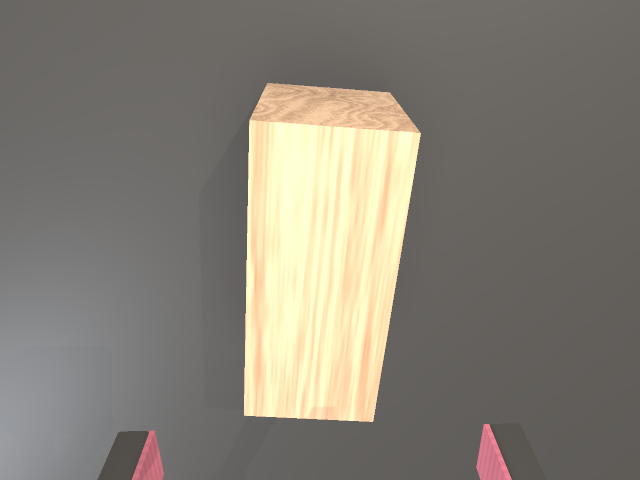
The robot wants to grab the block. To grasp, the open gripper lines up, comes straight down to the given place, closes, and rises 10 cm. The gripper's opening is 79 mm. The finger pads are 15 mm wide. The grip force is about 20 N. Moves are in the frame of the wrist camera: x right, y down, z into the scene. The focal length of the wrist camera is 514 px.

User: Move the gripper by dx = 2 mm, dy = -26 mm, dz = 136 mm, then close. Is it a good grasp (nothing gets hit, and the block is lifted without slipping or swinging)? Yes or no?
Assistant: Yes

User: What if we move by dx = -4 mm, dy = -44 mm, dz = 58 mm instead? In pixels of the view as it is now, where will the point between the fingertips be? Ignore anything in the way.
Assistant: (309, 260)
